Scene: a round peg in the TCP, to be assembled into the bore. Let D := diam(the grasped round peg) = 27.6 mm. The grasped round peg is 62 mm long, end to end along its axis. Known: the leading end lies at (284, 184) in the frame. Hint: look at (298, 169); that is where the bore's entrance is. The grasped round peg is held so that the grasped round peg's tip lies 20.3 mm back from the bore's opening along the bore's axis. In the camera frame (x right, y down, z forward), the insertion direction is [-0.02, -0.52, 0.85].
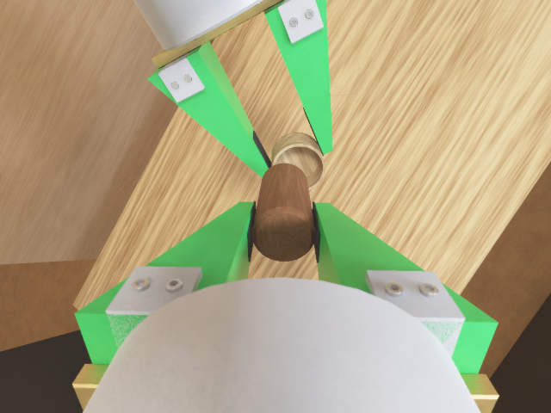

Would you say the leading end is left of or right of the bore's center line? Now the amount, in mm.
Left, 10 mm
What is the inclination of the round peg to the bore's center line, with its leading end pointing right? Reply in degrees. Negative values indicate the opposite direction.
2
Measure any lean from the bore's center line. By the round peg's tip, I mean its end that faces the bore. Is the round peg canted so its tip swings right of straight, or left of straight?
Right
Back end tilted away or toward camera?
toward
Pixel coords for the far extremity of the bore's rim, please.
(301, 190)
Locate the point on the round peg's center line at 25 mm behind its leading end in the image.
(284, 201)
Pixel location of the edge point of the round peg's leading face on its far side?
(286, 201)
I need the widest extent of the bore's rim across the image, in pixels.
49 px
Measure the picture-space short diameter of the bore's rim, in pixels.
44 px
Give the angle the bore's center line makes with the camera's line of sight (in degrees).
26°
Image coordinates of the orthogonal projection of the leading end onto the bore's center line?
(301, 183)
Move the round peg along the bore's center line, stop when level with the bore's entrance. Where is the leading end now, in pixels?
(283, 169)
